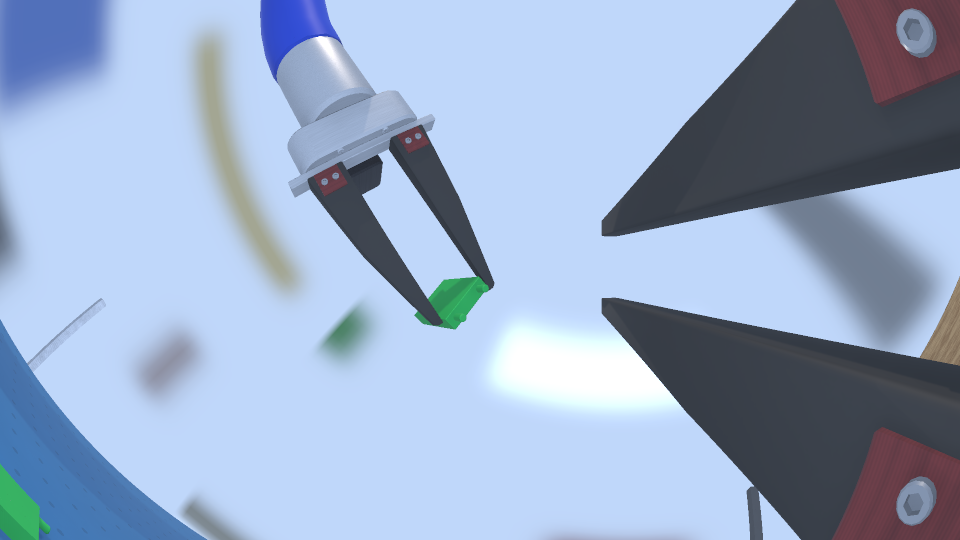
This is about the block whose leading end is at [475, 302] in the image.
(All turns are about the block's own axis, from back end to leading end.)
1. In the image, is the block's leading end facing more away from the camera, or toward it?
Toward
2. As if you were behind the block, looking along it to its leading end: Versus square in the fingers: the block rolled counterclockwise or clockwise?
Clockwise
